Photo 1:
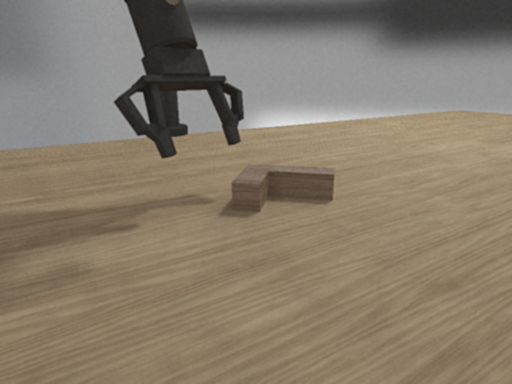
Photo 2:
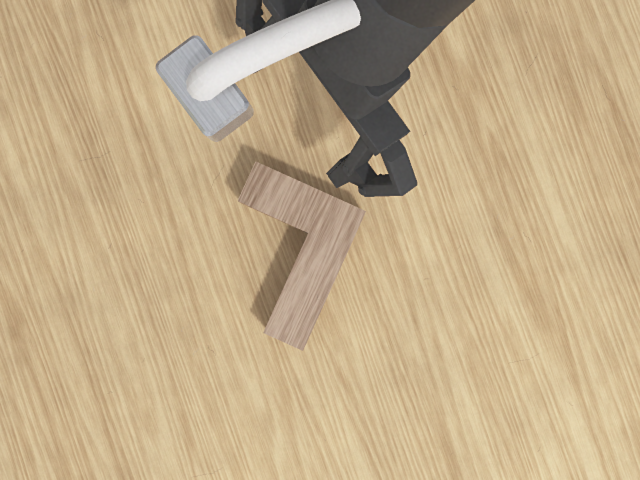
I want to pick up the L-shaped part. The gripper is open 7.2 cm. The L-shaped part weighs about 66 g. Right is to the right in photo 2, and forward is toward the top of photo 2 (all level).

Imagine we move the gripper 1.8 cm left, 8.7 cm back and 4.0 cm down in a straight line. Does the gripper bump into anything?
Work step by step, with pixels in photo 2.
Path of the gripper's tip: (295, 120) to (269, 266)
Height above the table: 5.5 cm to 1.5 cm
After 6.1 cm, a finger hits the L-shaped part at (320, 261).
Answer: Yes
